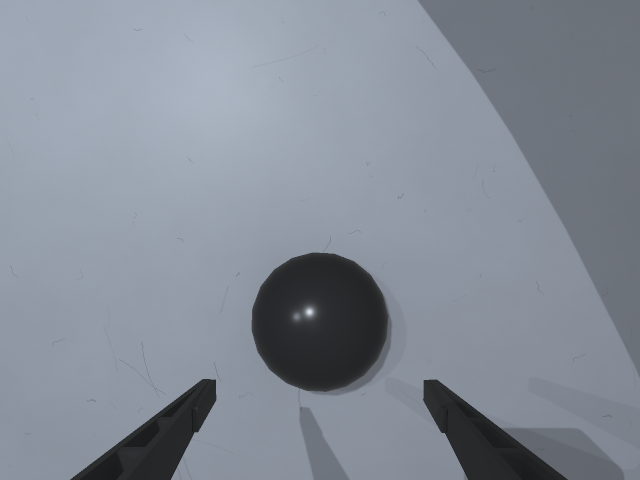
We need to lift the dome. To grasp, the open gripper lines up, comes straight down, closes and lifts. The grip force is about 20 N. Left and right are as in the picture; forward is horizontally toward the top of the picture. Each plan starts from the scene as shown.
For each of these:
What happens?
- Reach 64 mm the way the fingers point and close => It slips out of the fingers as they lift.
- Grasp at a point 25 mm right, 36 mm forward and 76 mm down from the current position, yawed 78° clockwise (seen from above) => A finger hits the dome on the way in.
